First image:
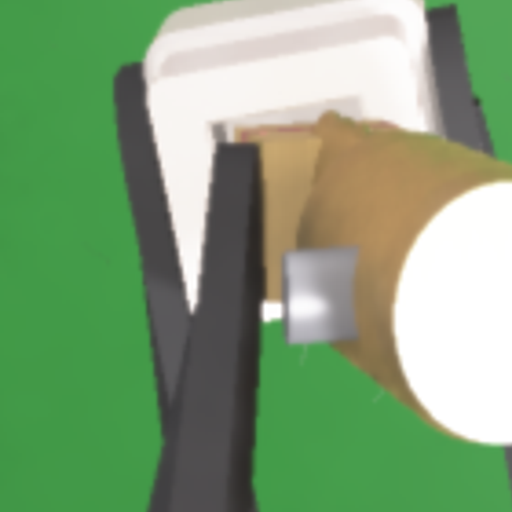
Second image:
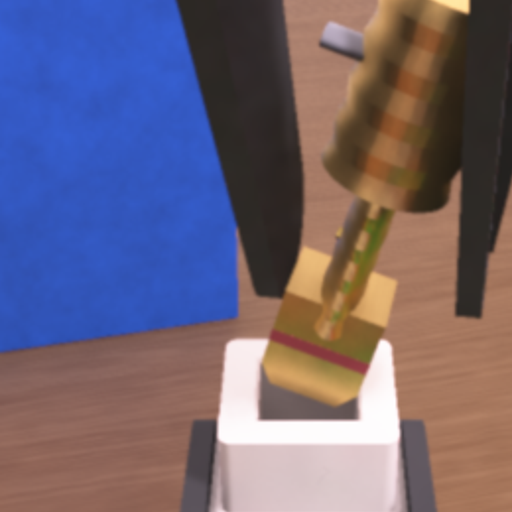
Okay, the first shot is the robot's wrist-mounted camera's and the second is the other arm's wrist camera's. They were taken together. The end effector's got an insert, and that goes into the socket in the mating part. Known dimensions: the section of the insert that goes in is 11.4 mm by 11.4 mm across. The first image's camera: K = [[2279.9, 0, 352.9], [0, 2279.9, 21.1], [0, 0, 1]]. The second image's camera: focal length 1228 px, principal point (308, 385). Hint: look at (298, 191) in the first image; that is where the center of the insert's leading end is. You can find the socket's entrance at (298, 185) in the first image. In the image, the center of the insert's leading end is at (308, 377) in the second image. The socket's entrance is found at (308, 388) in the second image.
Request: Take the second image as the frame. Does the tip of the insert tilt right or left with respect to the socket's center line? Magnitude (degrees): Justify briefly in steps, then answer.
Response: Tip at (308, 377)
30 mm back along its center line: (396, 147)
If it were straight, that would be at (308, 139)
The difference has a component of 88.7 px right
At about 9.76 px/mm, that's 88.7 / 9.76 = 9.1 mm
Its rear end leans asin(9.1 / 30) = 18° that way, so its tip points left
=> left, 18°

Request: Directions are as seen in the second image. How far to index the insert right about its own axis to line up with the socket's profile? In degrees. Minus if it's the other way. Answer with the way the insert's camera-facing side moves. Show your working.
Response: Across its tip, its midline runs from (276, 365) to (340, 389)
Matched to the socket, that would run from (276, 369) to (340, 385)
So it's rolled about 10° left
=> 10

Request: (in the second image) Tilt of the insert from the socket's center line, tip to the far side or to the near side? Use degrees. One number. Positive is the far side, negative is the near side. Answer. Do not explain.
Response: -2

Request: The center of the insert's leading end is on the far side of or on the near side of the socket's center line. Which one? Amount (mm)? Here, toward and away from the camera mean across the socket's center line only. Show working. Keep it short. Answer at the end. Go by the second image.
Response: The second image: tip at (308, 377), socket at (308, 388)
The first image: tip at (298, 191), socket at (298, 185)
Let g be the gap along the axis, d the offset away from the second image's camera, and s the offset to the right in the second image
s ≈ 0.0 mm
In the second image it looks 1.3 mm out along the axis: 0.8 g + 0.6 d = 1.3
In the first image it looks 0.5 mm out along the axis: 0.25 g - 0.91 d - 0.33 s = 0.5
Solving: g = 1.7 mm, d = -0.1 mm
=> near side, 0.1 mm
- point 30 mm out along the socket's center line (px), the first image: (279, 301)
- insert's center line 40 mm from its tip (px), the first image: (467, 289)
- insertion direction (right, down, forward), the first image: [0.02, -0.18, 0.98]
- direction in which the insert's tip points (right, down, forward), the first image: [-0.27, -0.07, 0.96]
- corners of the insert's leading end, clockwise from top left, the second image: (282, 349), (344, 372), (335, 406), (270, 382)
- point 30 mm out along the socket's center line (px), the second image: (308, 154)
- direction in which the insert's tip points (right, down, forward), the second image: [-0.30, 0.79, 0.54]
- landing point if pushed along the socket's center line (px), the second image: (308, 388)
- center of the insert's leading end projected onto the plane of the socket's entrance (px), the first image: (299, 186)
